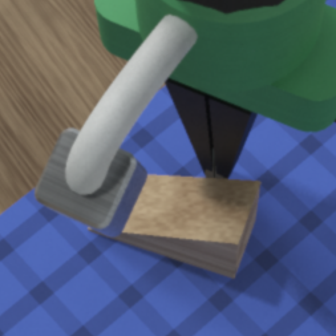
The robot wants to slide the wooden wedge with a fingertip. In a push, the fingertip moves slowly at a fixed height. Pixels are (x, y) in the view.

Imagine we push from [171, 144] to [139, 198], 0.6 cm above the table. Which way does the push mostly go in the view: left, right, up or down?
down

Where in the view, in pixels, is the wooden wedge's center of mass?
[193, 220]

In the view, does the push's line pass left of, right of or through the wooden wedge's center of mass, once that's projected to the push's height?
Left of it

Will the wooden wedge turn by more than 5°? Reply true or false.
true
